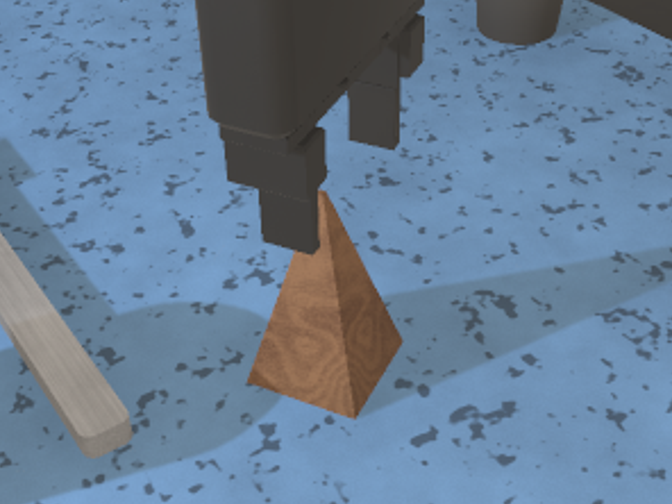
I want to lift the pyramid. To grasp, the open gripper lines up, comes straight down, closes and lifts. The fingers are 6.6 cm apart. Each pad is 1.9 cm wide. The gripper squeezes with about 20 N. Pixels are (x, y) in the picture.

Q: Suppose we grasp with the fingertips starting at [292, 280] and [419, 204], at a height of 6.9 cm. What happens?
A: It slips out as the fingers close.
